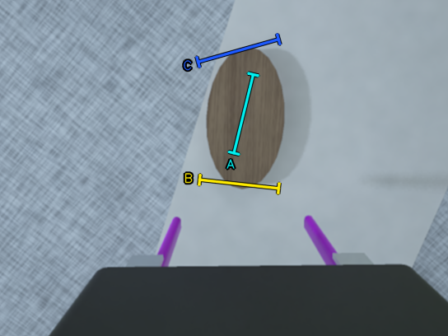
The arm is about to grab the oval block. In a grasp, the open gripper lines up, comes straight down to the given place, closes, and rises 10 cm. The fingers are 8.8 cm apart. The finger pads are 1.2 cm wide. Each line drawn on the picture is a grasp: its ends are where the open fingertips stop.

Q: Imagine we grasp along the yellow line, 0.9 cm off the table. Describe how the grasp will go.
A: It slips out as the fingers close.
